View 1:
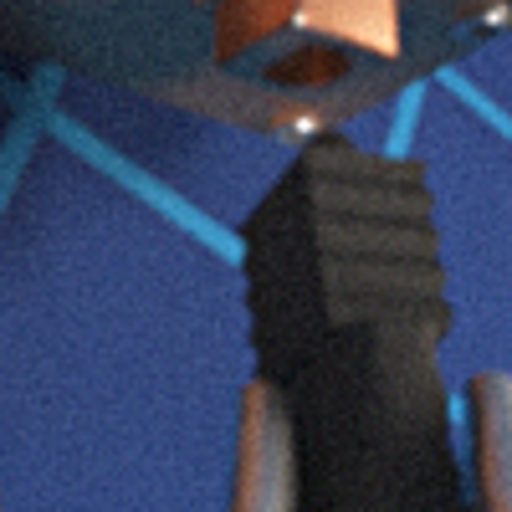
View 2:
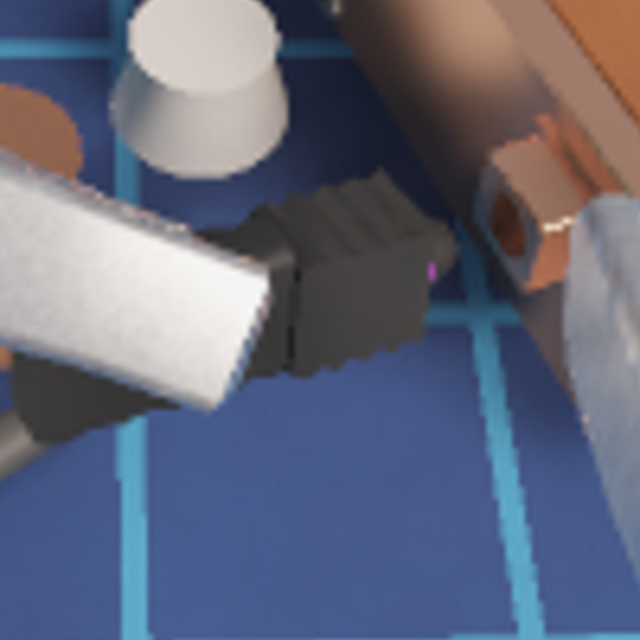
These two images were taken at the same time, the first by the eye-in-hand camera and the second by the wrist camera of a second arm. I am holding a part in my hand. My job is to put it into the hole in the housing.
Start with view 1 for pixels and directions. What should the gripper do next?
Tilt the part's rear end 5 degrees to the left and 4 degrees away from the viewer, pivoting on its tip. Roll it 15 degrees clockwise, as seen from its rear end. Shift the part 1.4 mm to the left and 0.5 mm away from the viewer. Then push it straight in.
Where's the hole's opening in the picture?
[305, 65]
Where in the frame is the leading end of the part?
[321, 144]
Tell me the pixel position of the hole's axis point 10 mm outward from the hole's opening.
[308, 154]
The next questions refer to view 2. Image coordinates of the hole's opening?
[505, 223]
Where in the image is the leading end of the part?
[443, 243]
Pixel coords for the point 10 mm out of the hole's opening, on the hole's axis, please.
[434, 247]
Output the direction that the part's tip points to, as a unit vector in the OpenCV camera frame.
[0.90, -0.23, 0.37]
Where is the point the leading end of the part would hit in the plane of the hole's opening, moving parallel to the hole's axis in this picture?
[509, 220]
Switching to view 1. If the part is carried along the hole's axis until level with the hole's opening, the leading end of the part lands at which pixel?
[318, 62]
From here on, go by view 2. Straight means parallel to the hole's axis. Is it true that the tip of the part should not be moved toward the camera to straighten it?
No
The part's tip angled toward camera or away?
away
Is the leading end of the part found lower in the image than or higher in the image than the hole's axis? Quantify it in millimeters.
higher, 0.1 mm
